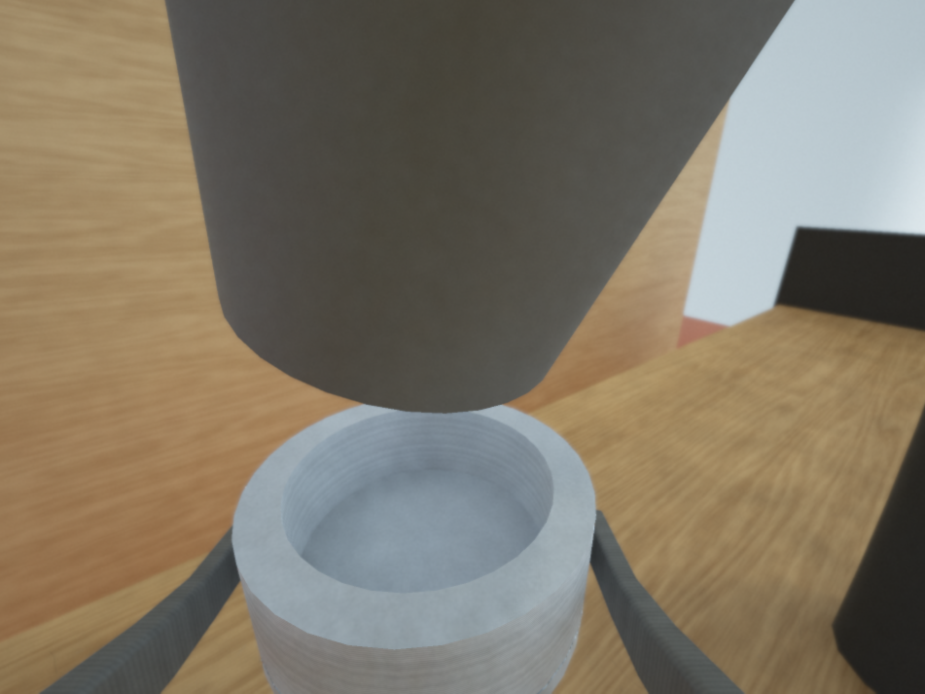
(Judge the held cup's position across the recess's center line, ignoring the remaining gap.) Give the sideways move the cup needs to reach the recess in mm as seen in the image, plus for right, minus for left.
+1.5 mm
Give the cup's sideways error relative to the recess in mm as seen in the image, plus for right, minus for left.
-1.5 mm
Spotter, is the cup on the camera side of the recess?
Yes
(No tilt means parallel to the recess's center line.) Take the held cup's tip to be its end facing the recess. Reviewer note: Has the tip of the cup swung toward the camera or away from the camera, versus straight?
The tip has swung 15.1° away from the camera.
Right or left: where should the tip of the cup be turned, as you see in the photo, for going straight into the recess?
right
